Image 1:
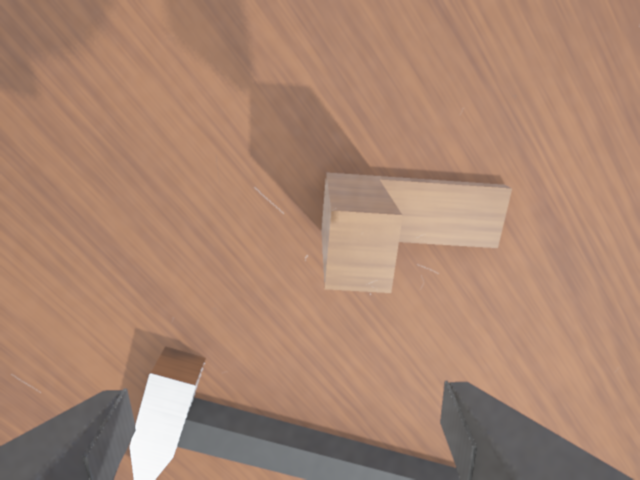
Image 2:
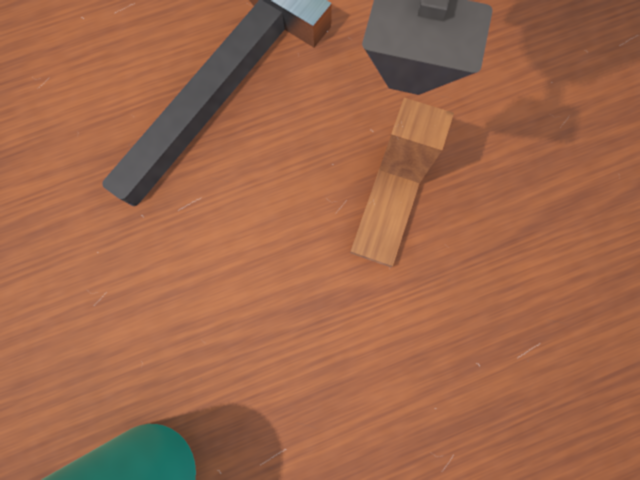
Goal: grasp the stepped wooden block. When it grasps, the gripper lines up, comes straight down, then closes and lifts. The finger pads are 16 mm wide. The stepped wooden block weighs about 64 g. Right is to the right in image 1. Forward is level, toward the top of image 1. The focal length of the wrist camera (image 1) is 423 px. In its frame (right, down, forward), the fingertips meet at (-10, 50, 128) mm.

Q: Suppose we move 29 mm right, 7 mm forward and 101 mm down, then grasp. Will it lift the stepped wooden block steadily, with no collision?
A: Yes.
